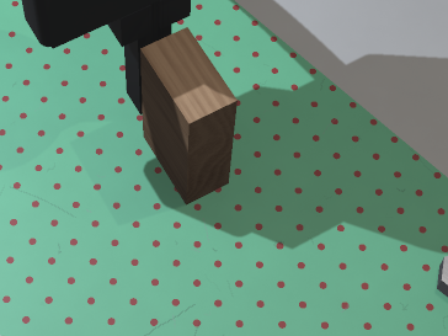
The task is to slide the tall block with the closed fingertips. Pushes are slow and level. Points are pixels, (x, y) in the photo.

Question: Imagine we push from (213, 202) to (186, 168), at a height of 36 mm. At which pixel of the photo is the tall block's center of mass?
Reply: (186, 119)

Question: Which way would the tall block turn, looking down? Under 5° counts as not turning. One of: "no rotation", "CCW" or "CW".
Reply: CW
